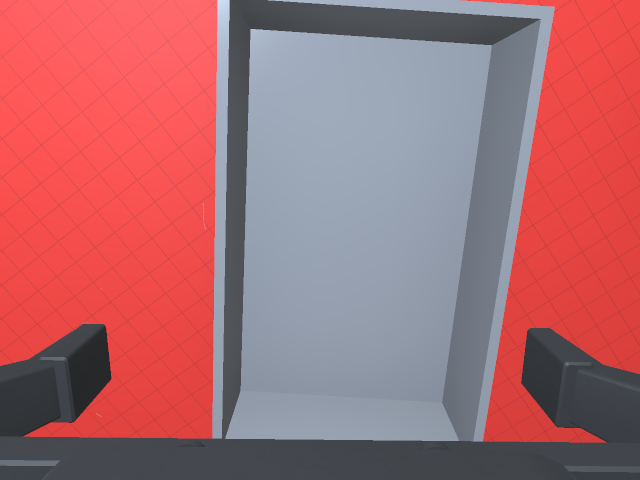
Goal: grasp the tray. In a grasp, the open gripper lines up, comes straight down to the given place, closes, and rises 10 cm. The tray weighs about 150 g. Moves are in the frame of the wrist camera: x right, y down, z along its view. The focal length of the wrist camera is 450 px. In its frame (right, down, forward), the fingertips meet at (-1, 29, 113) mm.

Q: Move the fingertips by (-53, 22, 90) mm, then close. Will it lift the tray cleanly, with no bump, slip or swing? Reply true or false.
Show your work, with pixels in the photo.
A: Open fingertips: (86, 351) and (316, 353)
Their height above the table: 26 mm
Way in: clear.
The fingers overlap it by 22 mm from their tips.
Width at the pads: 5 mm
Once gripped, the pads press on it head-on.
Weight: about 150 g
Center of mass: (357, 239), 77 mm horizontally from the middle of where it's gripped
The pads can hold that.
Answer: true

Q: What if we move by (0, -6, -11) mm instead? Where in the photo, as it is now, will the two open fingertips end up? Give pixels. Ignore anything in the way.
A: (86, 338) and (545, 342)

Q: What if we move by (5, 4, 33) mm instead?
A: (173, 340) and (493, 343)

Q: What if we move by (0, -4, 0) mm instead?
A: (109, 335) and (523, 339)
